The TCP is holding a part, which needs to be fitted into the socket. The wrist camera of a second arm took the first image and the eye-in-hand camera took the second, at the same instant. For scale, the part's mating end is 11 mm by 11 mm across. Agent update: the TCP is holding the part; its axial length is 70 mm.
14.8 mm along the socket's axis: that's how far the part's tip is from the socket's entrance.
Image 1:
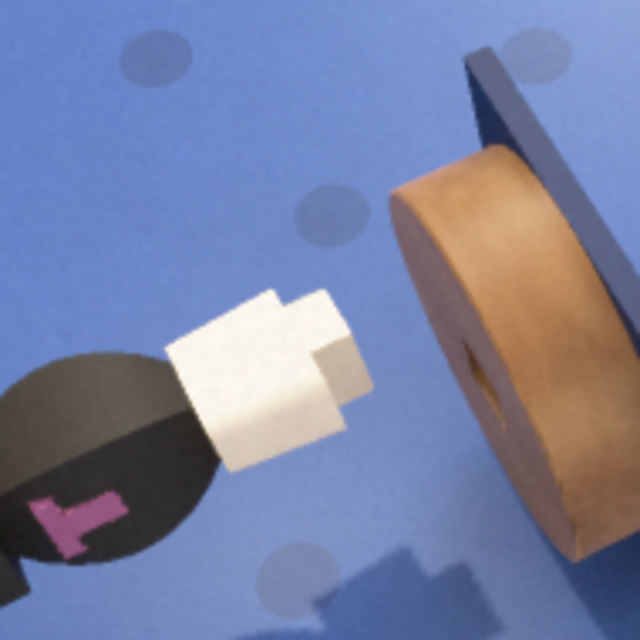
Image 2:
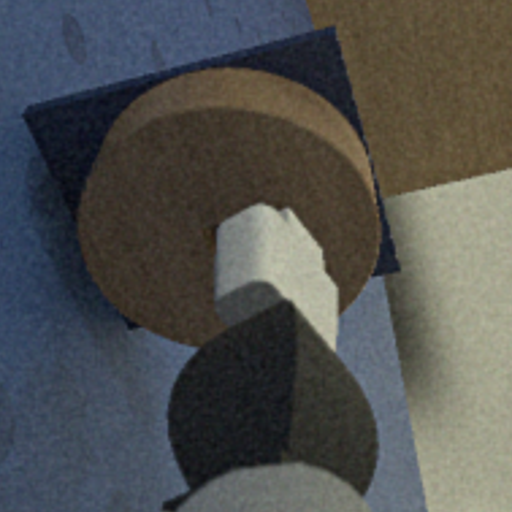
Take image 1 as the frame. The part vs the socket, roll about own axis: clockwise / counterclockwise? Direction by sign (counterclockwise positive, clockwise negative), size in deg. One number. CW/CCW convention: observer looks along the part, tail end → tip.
+17
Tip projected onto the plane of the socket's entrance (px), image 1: (444, 294)
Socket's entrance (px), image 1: (484, 384)
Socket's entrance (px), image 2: (237, 245)
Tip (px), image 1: (349, 338)
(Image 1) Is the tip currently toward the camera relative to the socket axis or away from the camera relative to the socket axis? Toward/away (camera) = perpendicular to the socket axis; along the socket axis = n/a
Toward
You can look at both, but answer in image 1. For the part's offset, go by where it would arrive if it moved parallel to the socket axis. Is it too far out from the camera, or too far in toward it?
Too far in toward the camera, 5.2 mm.
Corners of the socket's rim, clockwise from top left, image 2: (199, 228), (256, 215), (273, 261), (218, 274)
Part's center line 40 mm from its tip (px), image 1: (79, 465)
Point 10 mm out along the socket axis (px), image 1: (422, 414)
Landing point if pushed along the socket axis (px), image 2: (280, 194)
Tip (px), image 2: (279, 241)
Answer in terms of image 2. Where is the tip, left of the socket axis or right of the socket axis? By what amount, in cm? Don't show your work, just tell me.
Right, 0.77 cm
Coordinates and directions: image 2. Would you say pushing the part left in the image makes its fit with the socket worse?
No
